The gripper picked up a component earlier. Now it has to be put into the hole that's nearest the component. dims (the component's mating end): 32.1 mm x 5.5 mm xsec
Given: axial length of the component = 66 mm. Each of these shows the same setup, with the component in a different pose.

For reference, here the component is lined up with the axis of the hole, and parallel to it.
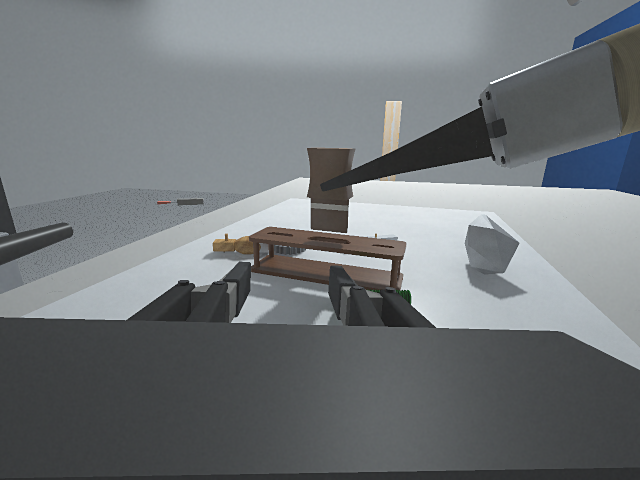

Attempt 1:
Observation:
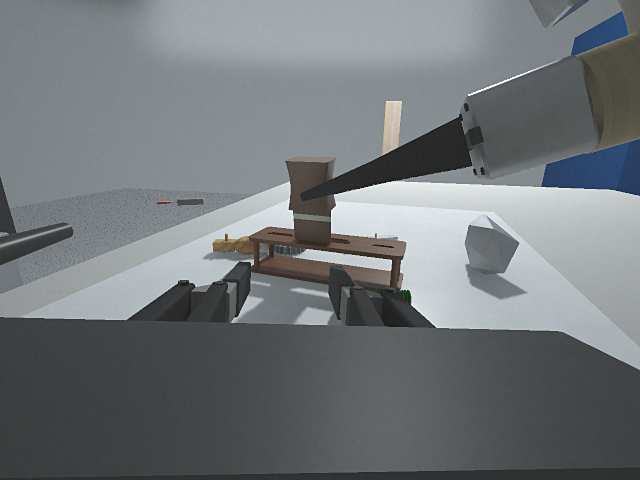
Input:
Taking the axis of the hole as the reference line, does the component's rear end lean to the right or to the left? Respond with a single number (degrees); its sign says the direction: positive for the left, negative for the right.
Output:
2
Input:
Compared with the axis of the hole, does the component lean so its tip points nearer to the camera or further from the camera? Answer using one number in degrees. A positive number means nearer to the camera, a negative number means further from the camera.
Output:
-6
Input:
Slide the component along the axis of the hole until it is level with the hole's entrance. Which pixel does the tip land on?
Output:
(313, 240)
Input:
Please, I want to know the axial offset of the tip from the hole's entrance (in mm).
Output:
0.5 mm

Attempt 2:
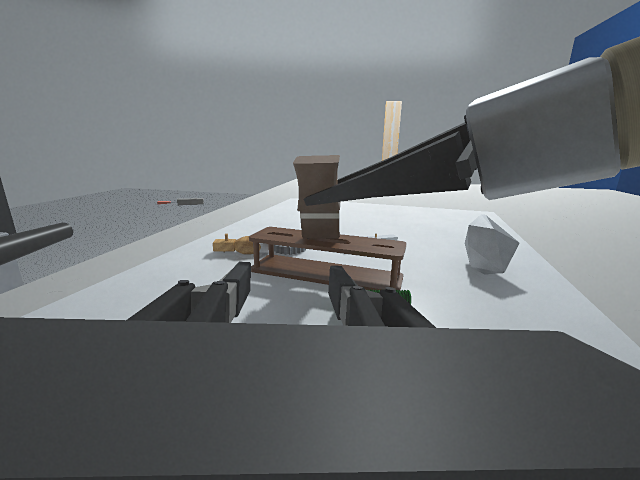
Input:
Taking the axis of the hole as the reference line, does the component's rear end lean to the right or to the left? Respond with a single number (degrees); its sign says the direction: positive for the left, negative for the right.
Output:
3
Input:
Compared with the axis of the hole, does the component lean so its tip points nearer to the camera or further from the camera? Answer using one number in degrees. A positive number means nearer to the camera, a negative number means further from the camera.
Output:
-11
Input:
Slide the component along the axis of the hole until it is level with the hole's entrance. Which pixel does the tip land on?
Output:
(321, 238)
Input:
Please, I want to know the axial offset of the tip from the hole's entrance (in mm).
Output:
1.3 mm

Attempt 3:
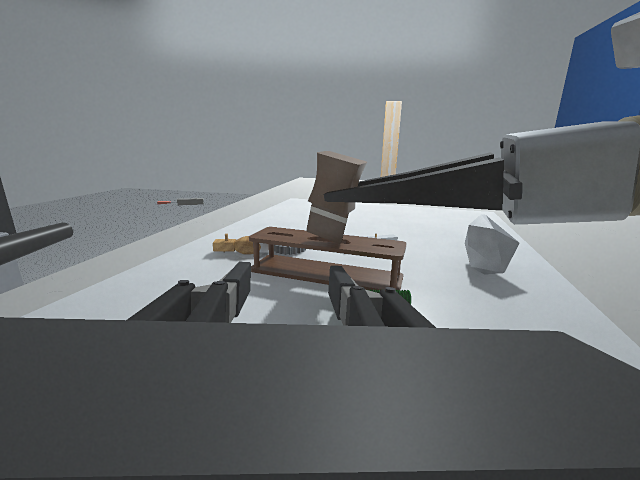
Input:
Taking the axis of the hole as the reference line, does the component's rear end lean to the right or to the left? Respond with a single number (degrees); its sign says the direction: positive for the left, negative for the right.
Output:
-11
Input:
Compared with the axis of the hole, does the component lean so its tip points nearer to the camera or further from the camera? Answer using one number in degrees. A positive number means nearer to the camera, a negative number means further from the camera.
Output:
-7
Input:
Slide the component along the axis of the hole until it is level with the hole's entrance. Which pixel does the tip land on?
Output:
(324, 241)
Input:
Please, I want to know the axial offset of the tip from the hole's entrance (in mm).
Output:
3.6 mm

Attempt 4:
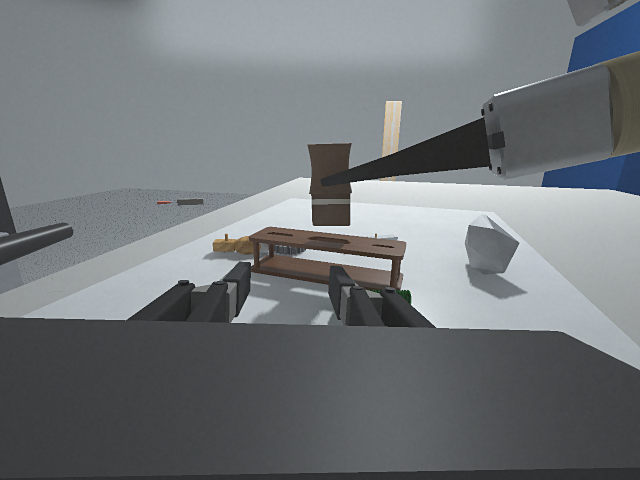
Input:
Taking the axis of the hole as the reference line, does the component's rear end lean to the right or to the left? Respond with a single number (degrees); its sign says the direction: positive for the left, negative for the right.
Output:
2
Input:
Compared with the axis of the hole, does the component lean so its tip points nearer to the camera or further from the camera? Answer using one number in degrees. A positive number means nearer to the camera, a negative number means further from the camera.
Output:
0
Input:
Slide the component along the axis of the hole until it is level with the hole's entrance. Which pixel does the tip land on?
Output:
(331, 237)
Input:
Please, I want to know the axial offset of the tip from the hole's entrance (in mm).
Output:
11.3 mm

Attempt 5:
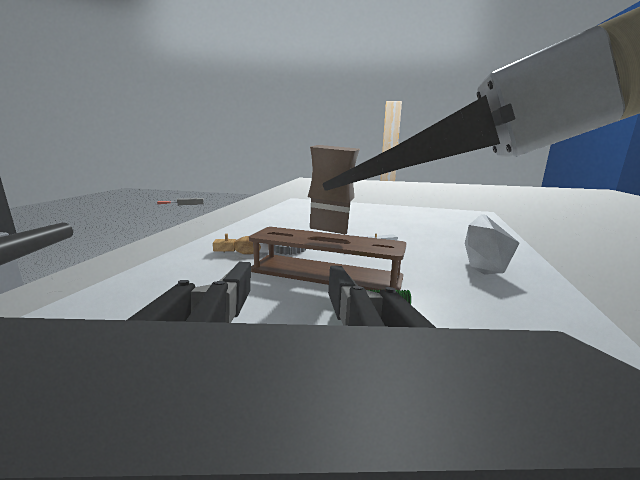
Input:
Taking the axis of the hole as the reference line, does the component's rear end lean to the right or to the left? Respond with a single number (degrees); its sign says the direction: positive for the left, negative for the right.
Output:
-3
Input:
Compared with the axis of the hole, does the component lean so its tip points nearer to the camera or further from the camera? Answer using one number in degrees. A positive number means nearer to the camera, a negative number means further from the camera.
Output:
-4
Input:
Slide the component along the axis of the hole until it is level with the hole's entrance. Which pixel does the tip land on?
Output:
(328, 240)
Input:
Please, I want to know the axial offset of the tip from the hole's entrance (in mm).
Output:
8.7 mm
